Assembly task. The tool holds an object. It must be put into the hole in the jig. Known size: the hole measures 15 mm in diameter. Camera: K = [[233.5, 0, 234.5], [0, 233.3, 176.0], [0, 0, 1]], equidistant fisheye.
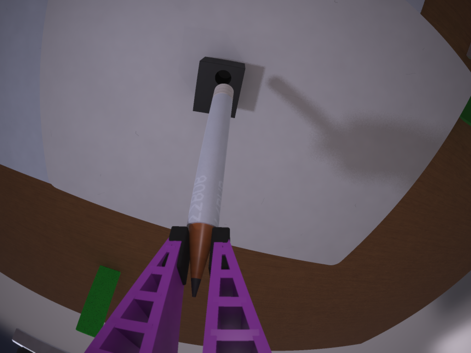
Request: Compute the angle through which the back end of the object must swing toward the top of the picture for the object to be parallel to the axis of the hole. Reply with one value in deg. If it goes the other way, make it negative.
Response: 18

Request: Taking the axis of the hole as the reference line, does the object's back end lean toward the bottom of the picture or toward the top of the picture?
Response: down

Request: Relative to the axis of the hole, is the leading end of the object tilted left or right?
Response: right

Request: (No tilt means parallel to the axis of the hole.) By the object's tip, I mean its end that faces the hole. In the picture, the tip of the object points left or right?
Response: right

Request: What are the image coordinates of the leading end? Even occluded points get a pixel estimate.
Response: (224, 91)

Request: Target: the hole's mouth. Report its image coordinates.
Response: (223, 77)

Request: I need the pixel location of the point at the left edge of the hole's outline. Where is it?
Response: (214, 78)

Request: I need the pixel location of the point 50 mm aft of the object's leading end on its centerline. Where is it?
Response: (216, 136)

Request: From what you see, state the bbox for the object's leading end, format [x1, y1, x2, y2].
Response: [215, 84, 232, 97]

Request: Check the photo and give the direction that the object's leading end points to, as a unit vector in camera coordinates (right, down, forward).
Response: [0.06, -0.80, 0.59]

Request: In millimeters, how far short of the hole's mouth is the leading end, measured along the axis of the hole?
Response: Unclear when looking along the axis: probably 30 to 53 mm. A side view would help.

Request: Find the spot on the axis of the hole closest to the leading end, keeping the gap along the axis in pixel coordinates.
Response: (219, 88)

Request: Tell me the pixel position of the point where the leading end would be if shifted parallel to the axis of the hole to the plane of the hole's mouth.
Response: (227, 79)

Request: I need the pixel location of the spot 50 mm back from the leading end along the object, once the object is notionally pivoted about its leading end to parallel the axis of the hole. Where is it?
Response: (218, 113)
